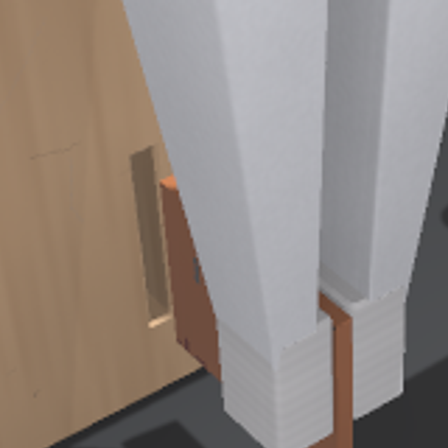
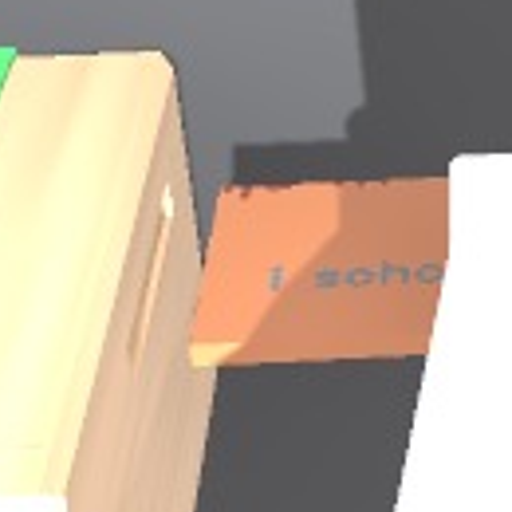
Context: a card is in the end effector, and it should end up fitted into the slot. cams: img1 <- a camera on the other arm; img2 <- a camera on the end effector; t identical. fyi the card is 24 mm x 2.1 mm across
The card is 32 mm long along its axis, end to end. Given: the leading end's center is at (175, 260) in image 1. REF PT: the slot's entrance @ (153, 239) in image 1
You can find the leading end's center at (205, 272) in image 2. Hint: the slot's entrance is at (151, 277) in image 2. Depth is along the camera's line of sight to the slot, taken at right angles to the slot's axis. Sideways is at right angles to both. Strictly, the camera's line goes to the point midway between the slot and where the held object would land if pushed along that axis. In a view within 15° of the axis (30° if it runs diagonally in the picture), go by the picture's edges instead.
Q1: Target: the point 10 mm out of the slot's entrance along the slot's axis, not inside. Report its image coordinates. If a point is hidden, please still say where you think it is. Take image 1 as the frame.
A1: (202, 281)

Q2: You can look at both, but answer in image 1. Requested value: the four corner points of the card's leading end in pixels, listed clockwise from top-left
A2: (158, 180), (174, 173), (190, 334), (175, 341)

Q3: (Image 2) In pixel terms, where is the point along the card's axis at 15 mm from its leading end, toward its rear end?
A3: (384, 263)

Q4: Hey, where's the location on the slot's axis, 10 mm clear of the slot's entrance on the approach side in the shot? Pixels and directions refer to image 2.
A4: (271, 271)

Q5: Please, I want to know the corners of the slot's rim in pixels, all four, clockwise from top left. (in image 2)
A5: (167, 186), (171, 214), (133, 379), (128, 350)

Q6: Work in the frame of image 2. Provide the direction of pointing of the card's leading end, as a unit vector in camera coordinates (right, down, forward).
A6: [-1.00, 0.05, -0.06]

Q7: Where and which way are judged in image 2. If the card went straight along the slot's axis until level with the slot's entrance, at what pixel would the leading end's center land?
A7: (152, 275)

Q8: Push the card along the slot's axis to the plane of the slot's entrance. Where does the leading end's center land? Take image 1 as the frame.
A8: (153, 242)

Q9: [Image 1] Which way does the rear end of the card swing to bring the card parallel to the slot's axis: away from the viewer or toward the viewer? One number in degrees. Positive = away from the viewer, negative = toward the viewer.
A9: 0

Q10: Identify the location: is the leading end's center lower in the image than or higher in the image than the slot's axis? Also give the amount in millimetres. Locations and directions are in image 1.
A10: 0 mm

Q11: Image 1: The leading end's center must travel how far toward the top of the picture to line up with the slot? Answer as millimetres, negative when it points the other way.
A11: 0
